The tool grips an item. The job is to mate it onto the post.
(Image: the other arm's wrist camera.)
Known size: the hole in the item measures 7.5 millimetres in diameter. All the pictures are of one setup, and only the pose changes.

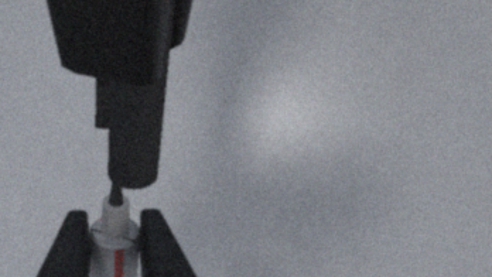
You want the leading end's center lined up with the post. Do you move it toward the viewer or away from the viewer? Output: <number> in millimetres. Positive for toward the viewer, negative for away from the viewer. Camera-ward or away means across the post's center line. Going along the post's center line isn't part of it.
-11.1
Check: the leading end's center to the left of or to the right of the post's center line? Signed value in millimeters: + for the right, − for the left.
3.2

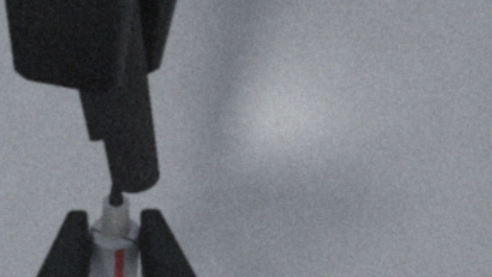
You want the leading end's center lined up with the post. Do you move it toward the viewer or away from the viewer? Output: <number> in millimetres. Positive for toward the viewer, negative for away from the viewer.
-8.9
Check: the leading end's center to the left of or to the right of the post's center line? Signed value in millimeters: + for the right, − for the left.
3.8

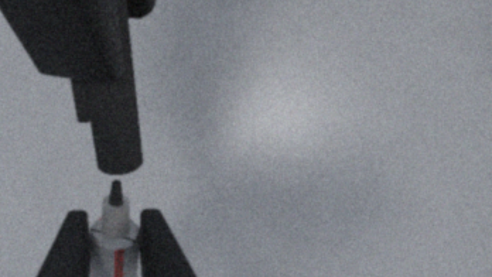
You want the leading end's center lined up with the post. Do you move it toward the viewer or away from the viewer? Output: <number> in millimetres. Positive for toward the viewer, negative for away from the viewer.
-2.0
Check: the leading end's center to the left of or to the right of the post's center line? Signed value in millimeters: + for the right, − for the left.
0.7
